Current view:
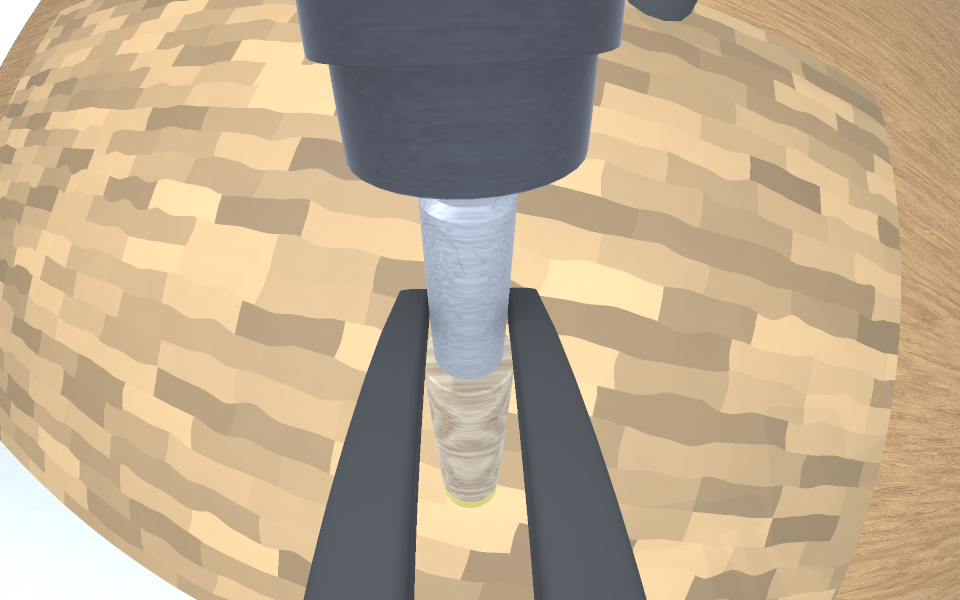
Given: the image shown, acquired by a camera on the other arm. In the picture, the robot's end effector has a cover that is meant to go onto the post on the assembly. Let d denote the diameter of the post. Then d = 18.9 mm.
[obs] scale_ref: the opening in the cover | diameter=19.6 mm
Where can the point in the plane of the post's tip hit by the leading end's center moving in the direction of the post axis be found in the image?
(466,271)
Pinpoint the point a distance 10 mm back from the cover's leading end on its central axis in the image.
(463,54)
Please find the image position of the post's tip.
(467,185)
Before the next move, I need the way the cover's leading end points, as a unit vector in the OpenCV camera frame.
[0.02, 0.70, 0.71]
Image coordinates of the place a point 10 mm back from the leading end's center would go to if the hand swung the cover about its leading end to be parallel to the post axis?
(466,55)
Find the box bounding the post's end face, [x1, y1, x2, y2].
[428, 167, 507, 207]
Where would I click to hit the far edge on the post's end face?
(467,167)
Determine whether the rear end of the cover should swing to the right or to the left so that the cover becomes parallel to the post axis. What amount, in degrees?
Right, 2 deg
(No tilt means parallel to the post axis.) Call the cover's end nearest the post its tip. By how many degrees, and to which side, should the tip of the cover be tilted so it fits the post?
2° to the left
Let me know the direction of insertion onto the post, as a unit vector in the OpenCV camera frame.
[-0.02, 0.69, 0.72]
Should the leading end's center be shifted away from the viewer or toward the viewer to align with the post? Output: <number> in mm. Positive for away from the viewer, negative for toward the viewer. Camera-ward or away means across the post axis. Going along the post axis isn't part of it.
23.9
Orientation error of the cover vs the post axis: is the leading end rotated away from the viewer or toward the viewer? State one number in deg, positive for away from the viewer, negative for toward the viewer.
-1
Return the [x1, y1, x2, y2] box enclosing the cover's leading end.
[346, 101, 586, 201]
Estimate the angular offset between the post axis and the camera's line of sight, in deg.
59 deg
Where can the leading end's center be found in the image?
(466,138)
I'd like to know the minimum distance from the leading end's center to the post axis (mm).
23.9 mm
